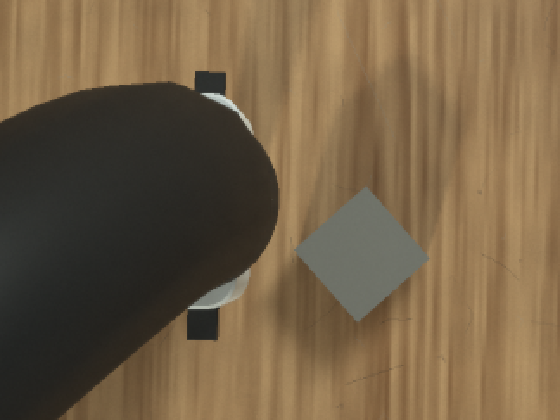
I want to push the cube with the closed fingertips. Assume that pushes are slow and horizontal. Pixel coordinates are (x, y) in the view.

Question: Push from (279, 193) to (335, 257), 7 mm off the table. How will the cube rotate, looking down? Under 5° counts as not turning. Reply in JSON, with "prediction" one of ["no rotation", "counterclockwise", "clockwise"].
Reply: {"prediction": "counterclockwise"}
